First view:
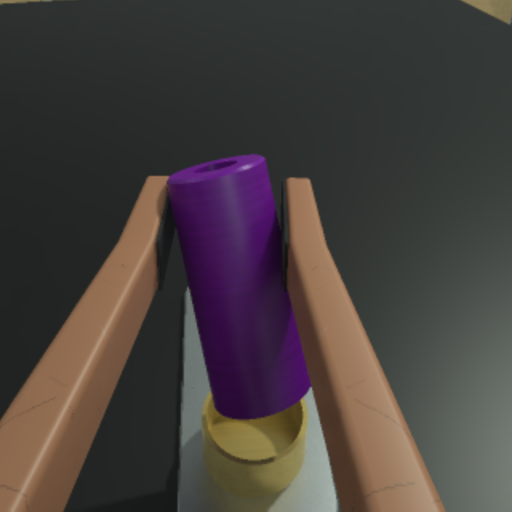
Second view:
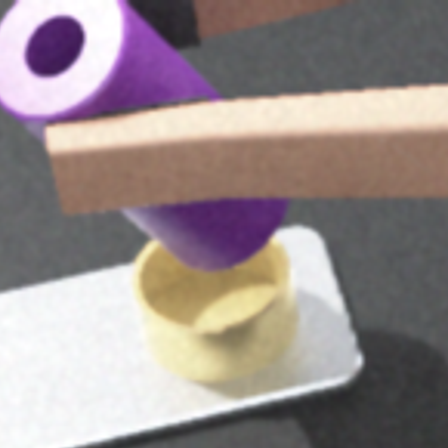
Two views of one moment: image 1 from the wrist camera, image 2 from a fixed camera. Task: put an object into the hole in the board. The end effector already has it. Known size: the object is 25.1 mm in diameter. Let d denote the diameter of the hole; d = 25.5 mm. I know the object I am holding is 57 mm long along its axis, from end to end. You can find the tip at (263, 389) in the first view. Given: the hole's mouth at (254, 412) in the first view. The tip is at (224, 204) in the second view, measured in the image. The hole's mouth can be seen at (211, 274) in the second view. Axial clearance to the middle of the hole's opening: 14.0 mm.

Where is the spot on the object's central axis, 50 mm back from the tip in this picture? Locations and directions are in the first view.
(221, 192)
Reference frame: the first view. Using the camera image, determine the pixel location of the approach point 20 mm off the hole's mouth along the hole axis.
(256, 356)
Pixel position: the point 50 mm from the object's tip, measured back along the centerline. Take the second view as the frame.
(76, 66)
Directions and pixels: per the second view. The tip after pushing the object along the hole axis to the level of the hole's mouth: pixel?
(235, 262)
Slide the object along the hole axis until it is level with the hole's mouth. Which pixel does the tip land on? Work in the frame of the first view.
(262, 428)
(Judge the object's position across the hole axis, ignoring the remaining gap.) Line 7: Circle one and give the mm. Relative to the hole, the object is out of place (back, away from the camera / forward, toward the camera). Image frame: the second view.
Back, away from the camera, 1.8 mm
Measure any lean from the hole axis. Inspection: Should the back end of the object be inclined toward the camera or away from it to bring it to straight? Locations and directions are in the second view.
The back end should be inclined 14° away from the camera.
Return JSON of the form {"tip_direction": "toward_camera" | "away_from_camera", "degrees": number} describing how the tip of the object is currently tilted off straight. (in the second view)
{"tip_direction": "away_from_camera", "degrees": 14}
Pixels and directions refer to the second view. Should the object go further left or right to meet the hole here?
left
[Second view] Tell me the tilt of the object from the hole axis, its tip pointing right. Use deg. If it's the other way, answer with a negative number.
23
